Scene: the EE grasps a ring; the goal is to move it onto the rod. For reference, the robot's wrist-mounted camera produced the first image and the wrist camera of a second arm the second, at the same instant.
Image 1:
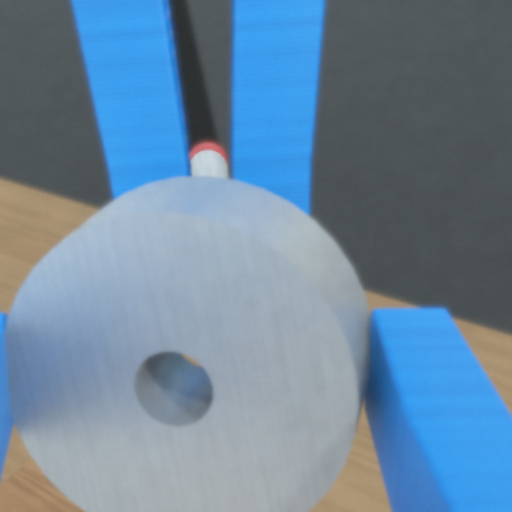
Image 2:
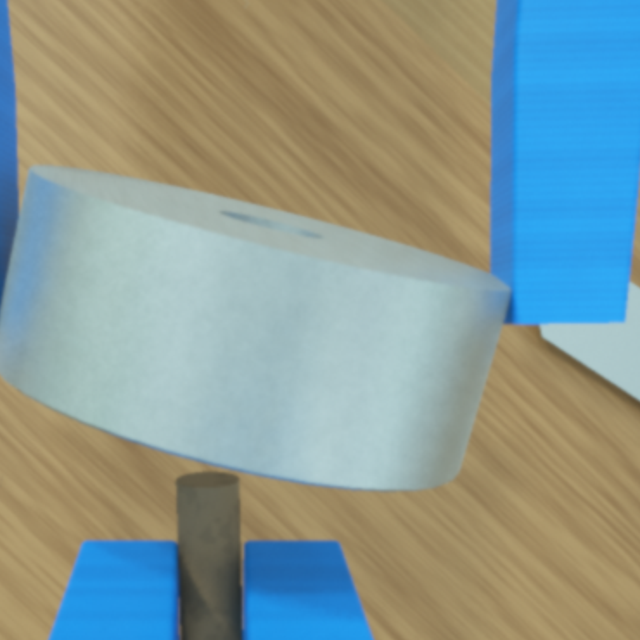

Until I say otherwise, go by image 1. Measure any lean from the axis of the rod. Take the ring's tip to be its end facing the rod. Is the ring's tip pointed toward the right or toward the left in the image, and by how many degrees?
Toward the right, 15°
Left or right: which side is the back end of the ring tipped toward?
Left
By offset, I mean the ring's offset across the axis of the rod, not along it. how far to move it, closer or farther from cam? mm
farther, 4.5 mm
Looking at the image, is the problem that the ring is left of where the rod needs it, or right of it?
It's left of it.
